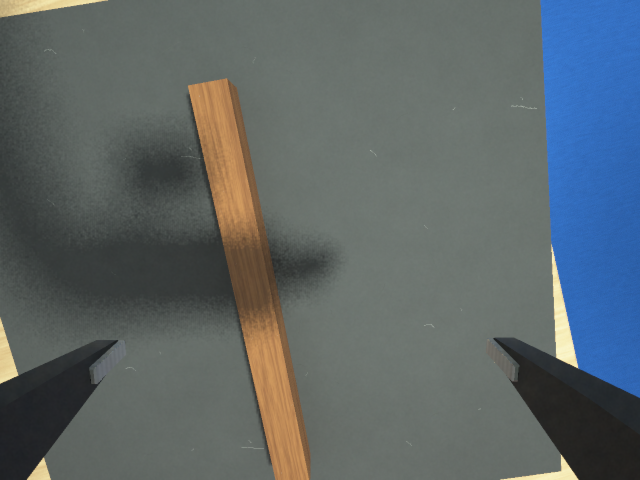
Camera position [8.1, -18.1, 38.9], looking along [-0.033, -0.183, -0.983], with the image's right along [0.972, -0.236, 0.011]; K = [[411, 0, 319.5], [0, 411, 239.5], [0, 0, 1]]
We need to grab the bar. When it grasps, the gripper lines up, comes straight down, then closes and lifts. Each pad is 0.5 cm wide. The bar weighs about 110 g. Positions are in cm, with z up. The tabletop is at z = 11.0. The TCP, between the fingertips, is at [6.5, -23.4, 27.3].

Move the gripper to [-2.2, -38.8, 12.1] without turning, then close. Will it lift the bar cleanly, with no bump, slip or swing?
No

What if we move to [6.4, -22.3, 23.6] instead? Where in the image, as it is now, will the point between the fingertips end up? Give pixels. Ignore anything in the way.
[298, 280]

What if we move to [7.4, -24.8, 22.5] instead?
[338, 321]

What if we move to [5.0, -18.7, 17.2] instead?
[260, 187]

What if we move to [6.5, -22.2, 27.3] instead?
[297, 309]
